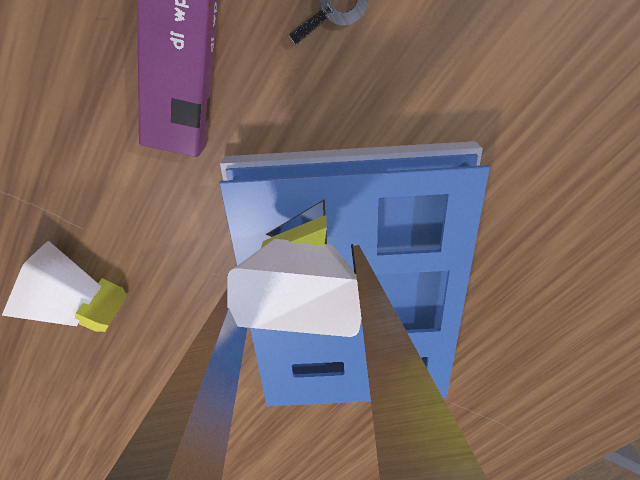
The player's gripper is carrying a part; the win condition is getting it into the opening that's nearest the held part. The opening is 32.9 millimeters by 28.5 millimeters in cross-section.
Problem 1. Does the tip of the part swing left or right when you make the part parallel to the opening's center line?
left
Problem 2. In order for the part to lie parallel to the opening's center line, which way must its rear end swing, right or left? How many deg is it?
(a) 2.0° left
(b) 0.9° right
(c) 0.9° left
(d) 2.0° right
d
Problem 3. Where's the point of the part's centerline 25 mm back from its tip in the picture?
(300, 265)
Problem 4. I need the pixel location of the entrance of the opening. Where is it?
(305, 232)
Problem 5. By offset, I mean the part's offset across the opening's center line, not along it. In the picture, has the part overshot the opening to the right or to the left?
It has overshot to the left.
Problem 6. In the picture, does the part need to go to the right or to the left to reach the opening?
It needs to go to the right.
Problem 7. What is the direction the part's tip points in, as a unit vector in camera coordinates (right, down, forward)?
[0.01, -0.43, 0.90]
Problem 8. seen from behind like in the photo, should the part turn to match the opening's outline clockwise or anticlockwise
anticlockwise
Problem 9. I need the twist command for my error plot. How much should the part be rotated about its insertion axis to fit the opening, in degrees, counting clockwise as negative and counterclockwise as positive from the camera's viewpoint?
9.2°
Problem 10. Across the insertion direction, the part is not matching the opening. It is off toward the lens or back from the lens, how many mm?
Toward the lens, 2.2 mm.
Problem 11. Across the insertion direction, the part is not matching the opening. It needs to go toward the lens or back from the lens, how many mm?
Back from the lens, 2.2 mm.
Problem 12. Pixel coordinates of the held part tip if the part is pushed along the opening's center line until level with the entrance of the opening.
(304, 228)
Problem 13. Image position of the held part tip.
(303, 240)
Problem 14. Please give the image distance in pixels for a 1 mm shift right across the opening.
2.0
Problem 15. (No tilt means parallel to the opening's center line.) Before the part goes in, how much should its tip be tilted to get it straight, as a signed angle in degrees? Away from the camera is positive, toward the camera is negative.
-6.8°
